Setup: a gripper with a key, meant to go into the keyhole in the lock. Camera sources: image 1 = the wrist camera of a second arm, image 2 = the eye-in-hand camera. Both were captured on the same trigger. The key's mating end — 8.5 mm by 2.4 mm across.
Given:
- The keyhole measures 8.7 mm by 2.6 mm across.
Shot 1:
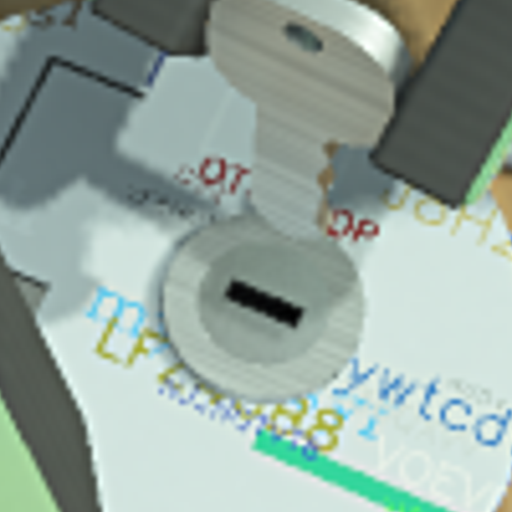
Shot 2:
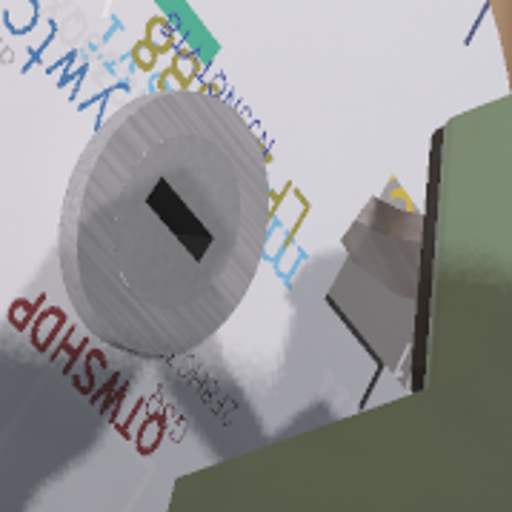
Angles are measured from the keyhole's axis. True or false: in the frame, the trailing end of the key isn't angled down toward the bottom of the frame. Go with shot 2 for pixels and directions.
False
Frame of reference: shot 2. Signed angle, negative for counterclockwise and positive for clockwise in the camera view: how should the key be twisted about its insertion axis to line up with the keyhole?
-5°
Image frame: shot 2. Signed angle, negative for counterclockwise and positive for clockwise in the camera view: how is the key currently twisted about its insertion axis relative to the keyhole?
5°
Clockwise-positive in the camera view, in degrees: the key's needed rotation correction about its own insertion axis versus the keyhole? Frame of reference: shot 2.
-5°
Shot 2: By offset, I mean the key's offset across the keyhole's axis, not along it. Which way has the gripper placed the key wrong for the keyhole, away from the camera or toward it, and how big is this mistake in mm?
Toward the camera, 1 mm.
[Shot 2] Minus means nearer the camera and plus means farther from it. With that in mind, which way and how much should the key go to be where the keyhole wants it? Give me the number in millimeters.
+1 mm
